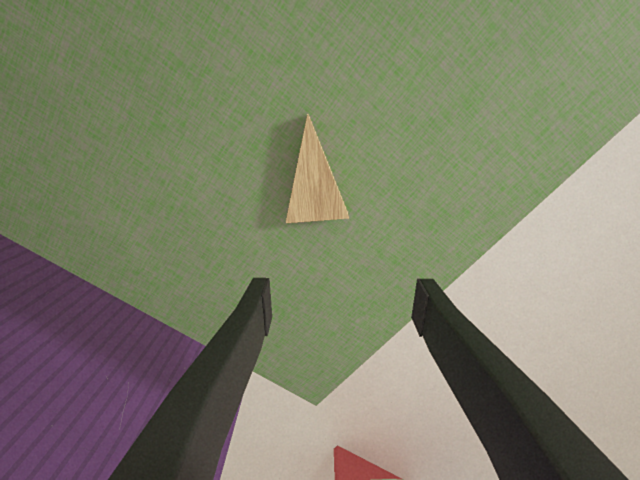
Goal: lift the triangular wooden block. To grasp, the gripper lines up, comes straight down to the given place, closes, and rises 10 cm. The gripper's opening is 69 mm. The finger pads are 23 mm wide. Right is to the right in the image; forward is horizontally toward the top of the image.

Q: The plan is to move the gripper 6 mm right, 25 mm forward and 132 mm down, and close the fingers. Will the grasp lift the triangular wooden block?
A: No

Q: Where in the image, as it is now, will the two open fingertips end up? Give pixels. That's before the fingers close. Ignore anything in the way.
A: [300, 183] and [381, 184]

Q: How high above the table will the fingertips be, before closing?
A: 7 mm

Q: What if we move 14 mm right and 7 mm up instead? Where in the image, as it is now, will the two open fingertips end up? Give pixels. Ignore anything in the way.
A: [299, 306] and [448, 307]

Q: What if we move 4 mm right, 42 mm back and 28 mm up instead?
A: [275, 412] and [427, 413]
